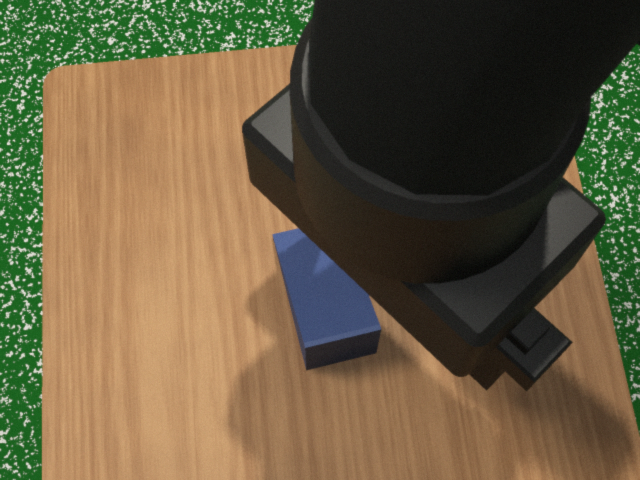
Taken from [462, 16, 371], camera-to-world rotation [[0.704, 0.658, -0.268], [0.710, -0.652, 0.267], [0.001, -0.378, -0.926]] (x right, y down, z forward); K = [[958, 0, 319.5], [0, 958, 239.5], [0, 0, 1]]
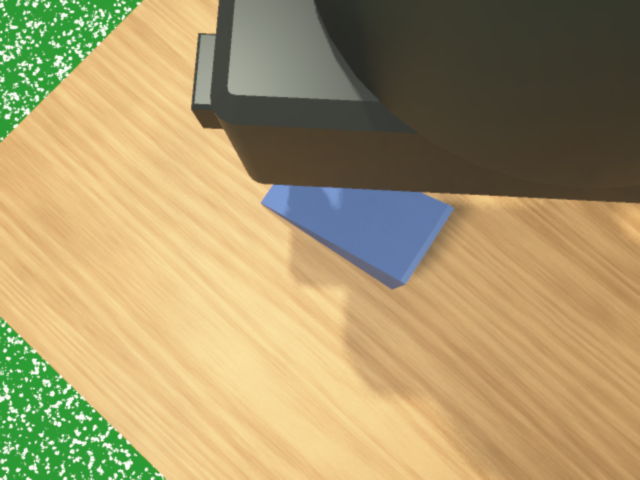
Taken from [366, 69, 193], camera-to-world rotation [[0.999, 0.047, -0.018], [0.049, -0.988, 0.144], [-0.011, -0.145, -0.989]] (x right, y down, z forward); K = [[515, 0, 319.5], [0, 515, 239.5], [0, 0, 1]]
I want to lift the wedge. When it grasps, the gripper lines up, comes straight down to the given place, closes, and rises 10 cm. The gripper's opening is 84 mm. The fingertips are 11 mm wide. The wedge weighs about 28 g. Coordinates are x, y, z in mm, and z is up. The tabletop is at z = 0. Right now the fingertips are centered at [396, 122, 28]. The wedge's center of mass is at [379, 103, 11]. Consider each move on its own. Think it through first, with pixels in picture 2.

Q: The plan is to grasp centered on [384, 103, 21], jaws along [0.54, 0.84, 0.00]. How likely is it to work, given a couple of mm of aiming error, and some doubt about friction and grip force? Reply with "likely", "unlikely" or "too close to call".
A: Open fingertips: [308, 320] and [450, 122]
Their height above the table: 21 mm
Way in: clear.
The fingers overlap it by 7 mm from their tips.
Width at the pads: 28 mm
Once gripped, the pads press on it head-on.
Weight: about 28 g
Center of mass: [367, 221], 4 mm horizontally from the middle of where it's gripped
The pads can hold that.
Answer: likely

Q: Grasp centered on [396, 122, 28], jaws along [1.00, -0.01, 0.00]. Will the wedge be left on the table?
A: Open fingertips: [297, 152] and [553, 165]
Their height above the table: 28 mm
Way in: clear.
Between the pads: nothing. They close 7 mm to the side of it.
Answer: Yes.

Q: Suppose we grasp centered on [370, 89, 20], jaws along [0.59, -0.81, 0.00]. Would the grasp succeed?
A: Open fingertips: [271, 157] and [409, 363]
Their height above the table: 20 mm
Way in: clear.
The fingers overlap it by 5 mm from their tips.
They meet a corner or a slope.
That's too steep for friction to hold.
Answer: No.
